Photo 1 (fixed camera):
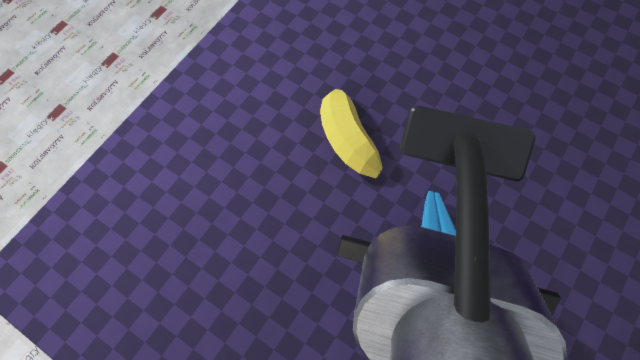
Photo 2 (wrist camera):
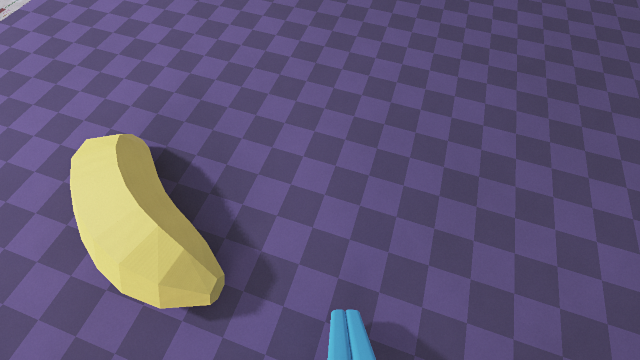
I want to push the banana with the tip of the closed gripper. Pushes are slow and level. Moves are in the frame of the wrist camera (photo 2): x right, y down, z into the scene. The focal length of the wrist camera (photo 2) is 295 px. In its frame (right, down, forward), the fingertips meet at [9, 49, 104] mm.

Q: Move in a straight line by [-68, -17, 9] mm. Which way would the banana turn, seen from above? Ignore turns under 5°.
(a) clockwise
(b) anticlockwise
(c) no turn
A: a

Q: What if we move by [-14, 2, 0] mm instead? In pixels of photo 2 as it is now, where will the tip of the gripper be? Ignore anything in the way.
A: [303, 327]

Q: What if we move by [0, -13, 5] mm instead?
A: [343, 280]
